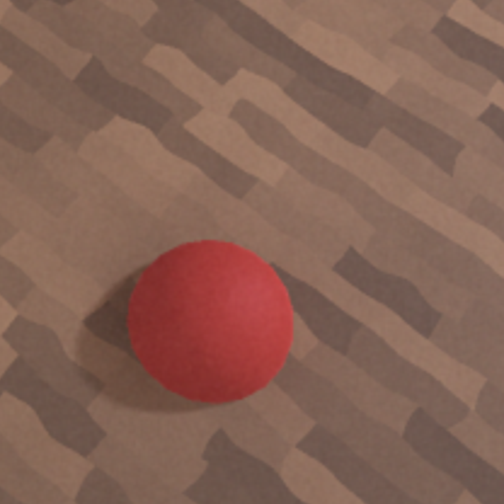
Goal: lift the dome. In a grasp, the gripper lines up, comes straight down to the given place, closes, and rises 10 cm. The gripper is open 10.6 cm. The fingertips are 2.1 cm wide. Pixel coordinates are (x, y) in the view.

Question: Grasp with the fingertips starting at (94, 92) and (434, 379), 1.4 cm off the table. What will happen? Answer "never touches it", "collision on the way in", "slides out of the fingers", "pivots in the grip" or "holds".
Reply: slides out of the fingers
